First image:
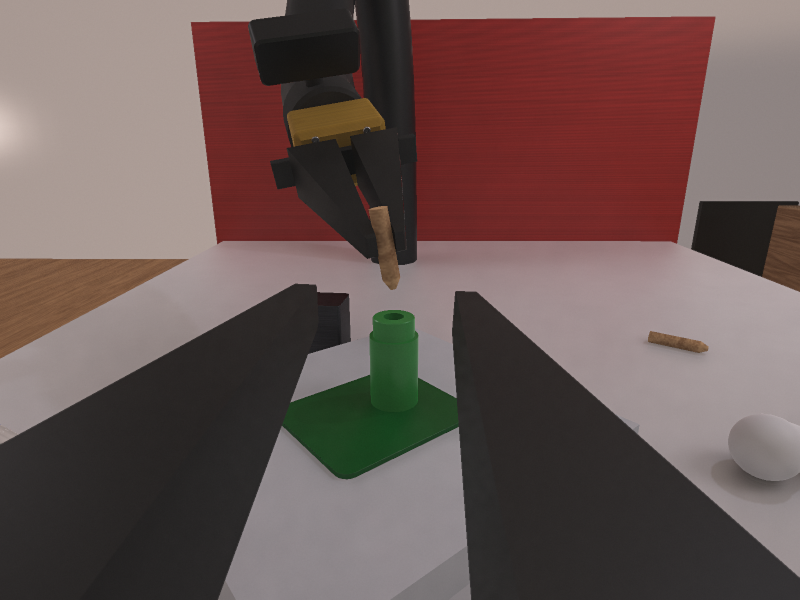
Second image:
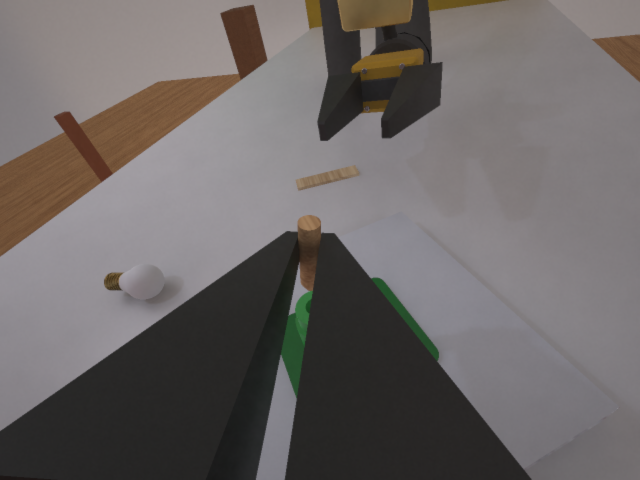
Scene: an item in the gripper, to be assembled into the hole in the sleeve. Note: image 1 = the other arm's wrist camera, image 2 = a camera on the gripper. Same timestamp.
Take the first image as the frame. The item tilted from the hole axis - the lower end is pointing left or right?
Right
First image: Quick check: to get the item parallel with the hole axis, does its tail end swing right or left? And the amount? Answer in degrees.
Right, 10°
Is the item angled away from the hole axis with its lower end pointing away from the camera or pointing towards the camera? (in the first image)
Away
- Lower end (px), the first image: (393,288)
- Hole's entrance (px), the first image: (393,316)
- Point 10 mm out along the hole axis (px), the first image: (393,298)
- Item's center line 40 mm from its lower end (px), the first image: (378,213)
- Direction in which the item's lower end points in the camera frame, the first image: [0.17, 0.93, 0.33]
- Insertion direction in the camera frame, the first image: [0.00, 0.95, 0.31]
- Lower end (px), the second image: (310,288)
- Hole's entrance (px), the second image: (315,306)
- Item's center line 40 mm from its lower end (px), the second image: (309,227)
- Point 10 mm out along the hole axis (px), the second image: (312,294)
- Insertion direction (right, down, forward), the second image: [0.16, 0.73, 0.67]
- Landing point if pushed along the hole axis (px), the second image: (315,306)
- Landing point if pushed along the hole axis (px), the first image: (393,316)
